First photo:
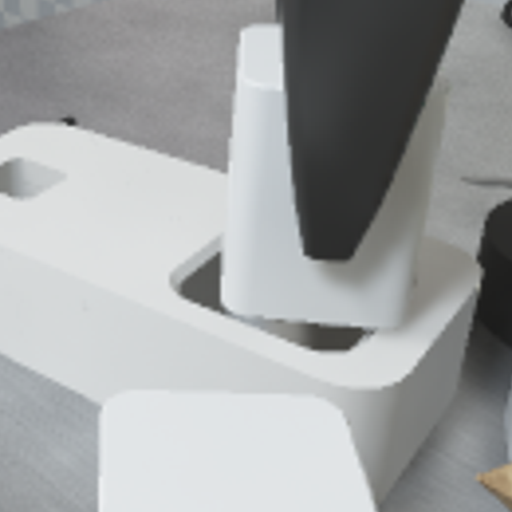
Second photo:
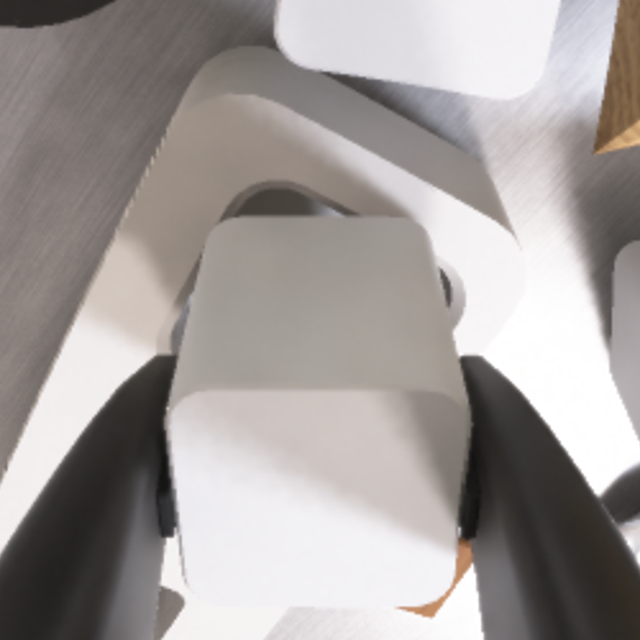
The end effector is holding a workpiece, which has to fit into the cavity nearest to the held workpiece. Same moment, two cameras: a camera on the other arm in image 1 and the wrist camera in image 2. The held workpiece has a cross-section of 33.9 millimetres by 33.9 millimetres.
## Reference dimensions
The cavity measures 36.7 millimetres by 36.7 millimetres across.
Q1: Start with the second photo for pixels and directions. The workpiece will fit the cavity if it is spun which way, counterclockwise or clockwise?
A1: clockwise

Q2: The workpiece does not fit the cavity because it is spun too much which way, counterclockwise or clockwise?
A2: counterclockwise
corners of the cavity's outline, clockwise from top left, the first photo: (165, 285), (255, 215), (417, 269), (340, 355)
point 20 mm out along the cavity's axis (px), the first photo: (304, 188)
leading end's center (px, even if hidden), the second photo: (319, 316)
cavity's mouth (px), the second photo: (308, 326)

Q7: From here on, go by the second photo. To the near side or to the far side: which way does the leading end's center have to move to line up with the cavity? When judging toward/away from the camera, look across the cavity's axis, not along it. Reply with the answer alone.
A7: far side

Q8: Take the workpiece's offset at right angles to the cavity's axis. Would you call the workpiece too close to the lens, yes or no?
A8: Yes
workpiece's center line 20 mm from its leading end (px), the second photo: (318, 386)
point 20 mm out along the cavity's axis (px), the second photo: (307, 396)
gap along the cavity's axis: 1.6 mm
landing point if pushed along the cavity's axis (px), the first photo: (307, 282)

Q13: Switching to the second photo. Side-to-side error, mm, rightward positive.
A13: 1.6 mm
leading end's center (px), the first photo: (308, 276)

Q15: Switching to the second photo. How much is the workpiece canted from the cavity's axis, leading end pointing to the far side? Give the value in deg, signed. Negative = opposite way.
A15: 0
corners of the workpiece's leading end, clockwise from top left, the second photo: (207, 219), (430, 219), (419, 404), (218, 404)
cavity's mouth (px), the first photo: (293, 277)
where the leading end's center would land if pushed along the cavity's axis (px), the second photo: (319, 311)
